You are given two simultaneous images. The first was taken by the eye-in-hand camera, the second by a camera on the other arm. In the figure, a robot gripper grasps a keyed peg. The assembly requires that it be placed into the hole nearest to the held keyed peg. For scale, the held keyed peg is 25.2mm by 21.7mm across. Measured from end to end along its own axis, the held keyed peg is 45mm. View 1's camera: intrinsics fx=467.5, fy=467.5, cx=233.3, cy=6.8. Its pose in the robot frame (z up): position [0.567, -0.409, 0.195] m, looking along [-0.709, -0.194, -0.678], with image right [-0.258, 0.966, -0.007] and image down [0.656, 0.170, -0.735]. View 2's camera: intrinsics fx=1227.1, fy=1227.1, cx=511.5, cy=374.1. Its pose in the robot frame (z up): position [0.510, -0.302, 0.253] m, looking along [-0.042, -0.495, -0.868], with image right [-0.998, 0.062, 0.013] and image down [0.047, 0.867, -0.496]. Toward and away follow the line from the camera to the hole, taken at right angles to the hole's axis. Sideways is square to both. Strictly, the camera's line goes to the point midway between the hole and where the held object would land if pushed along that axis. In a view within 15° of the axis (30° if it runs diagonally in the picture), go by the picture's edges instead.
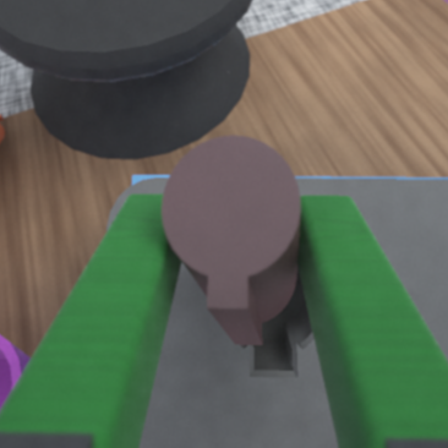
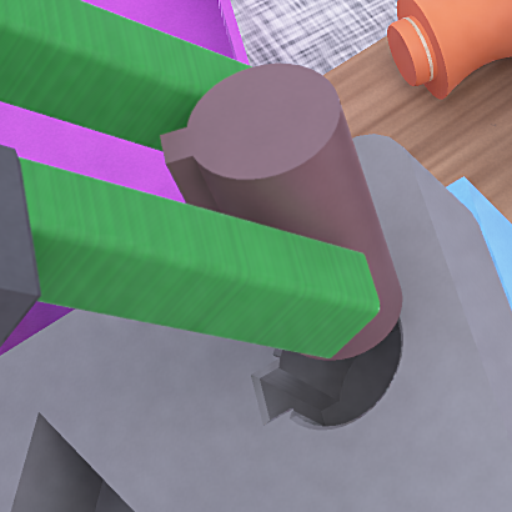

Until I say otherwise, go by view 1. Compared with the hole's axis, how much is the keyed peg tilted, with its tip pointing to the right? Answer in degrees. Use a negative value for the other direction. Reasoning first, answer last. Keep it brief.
Tip at (249,267)
30 mm back along its center line: (238,228)
If it were straight, that would be at (252,300)
The difference has a component of 13.6 px to the left
At about 5.75 px/mm, that's 13.6 / 5.75 = 2.4 mm
Its rear end leans asin(2.4 / 30) = 5° that way, so its tip points to the right
Answer: +5
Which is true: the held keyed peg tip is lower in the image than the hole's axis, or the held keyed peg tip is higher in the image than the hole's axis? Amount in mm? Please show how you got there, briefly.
Tip at (249,267), hole at (272,289)
Gap along the axis ≈ 4.2 mm
Pushed straight in, it lands at (248,264)
Its miss has a component of 25.3 px toward the top of the picture
Scale that way ≈ 4.85 px/mm
Offset = 25.3 / 4.85 = 5.2 mm
Answer: 5.2 mm higher
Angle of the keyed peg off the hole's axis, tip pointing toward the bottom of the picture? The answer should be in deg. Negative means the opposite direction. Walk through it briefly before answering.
Tip at (249,267)
30 mm back along its center line: (238,228)
If it were straight, that would be at (252,300)
The difference has a component of 70.0 px toward the top of the picture
At about 6.48 px/mm, that's 70.0 / 6.48 = 10.8 mm
Its rear end leans asin(10.8 / 30) = 21° that way, so its tip points toward the bottom of the picture
Answer: +21
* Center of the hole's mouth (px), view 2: (335,355)
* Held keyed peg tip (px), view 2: (339,306)
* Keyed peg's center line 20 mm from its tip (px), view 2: (308,231)
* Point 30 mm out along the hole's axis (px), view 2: (225,288)
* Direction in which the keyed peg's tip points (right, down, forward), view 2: [0.12, 0.53, 0.84]
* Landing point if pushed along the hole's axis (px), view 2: (352,315)
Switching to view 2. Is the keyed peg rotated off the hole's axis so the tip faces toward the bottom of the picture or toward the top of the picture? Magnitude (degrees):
20° down
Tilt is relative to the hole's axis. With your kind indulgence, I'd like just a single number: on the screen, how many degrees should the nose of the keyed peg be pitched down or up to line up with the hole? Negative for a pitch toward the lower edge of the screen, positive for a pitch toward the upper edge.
+20°
